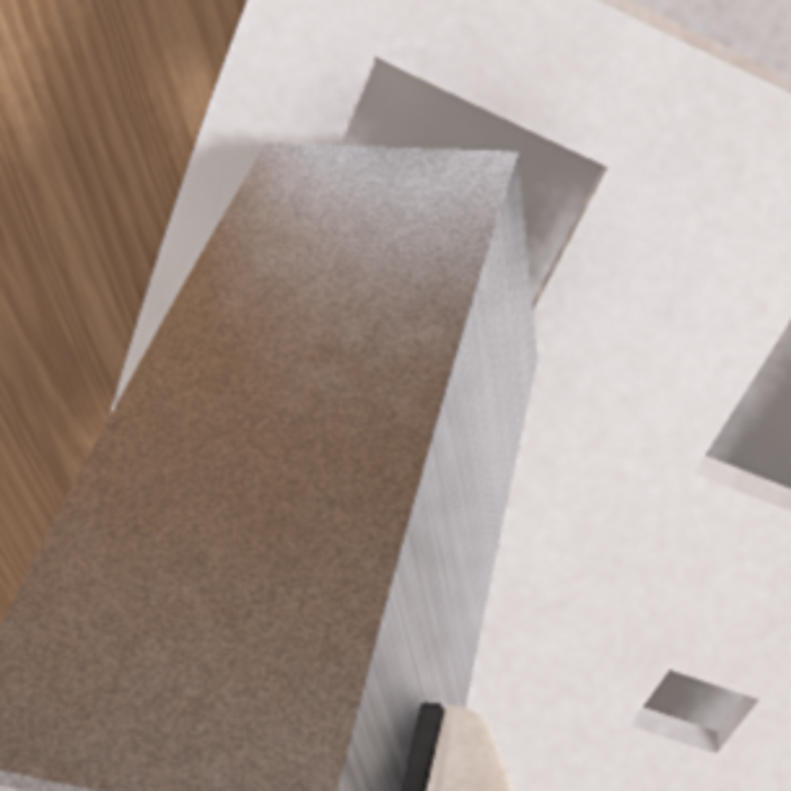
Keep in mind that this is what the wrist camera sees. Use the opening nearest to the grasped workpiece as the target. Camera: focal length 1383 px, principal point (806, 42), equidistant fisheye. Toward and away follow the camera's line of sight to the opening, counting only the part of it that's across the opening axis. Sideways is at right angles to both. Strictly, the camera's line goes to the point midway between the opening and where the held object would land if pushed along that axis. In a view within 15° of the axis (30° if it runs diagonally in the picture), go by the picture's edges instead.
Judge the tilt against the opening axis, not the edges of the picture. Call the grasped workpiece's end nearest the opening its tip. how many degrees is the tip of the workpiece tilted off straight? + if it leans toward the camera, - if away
+6°
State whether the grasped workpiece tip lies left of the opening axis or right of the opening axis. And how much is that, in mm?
2.4 mm left
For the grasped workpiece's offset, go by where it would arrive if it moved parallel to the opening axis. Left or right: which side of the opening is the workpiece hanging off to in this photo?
left
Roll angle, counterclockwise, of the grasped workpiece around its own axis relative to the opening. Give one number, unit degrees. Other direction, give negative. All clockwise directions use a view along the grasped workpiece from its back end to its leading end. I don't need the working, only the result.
27
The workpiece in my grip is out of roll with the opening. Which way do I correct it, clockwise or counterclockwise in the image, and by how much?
Clockwise, by 27°.
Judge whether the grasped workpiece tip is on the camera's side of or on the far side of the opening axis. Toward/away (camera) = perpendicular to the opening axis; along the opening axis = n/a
Far side
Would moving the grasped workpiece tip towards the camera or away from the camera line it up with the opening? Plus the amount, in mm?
2.9 mm towards
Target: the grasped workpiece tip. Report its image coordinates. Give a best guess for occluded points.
(406, 251)
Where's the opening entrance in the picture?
(443, 213)
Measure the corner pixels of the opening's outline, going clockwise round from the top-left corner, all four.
(374, 55), (608, 167), (509, 356), (292, 255)
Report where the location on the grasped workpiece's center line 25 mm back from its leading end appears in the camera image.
(354, 390)
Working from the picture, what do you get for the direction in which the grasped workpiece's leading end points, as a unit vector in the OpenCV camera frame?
[-0.01, -0.45, 0.89]
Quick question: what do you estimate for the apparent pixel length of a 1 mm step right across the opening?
8.2
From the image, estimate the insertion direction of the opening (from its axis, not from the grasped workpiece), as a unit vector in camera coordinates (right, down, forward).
[-0.04, -0.36, 0.93]
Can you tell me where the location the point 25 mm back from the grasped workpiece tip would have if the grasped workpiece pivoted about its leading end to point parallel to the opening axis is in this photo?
(355, 370)
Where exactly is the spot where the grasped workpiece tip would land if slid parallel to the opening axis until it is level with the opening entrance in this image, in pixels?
(417, 225)
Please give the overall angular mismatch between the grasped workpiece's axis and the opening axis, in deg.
6
